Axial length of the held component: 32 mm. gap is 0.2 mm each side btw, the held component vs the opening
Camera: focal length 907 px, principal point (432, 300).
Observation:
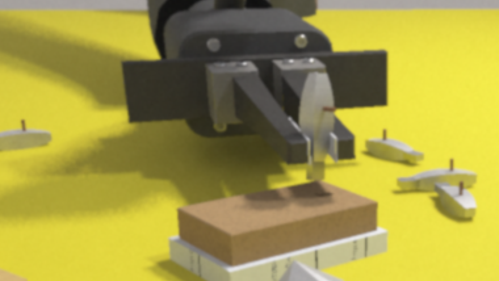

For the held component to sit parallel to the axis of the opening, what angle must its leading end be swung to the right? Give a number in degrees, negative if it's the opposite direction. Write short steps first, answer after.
Leading end at (315, 179)
30 mm back along its center line: (317, 80)
If it were straight, that would be at (313, 81)
The difference has a component of 4.0 px to the right
At about 3.37 px/mm, that's 4.0 / 3.37 = 1.2 mm
Its back end leans asin(1.2 / 30) = 2° that way, so its leading end points to the left
So: +2

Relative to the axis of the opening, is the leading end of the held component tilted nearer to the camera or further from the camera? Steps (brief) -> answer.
If it were straight, the held component would be seen about 74° from end-on
It's seen about 83° from end-on
Its back end leans 83 - 74 = 9° further from the camera, so its leading end points nearer to the camera
So: nearer

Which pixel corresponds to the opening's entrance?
(324, 194)

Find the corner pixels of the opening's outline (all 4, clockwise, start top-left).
(313, 194), (327, 191), (334, 194), (320, 197)

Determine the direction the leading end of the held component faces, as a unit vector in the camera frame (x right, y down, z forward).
[-0.06, 0.97, 0.25]

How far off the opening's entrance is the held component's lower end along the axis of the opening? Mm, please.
5.2 mm
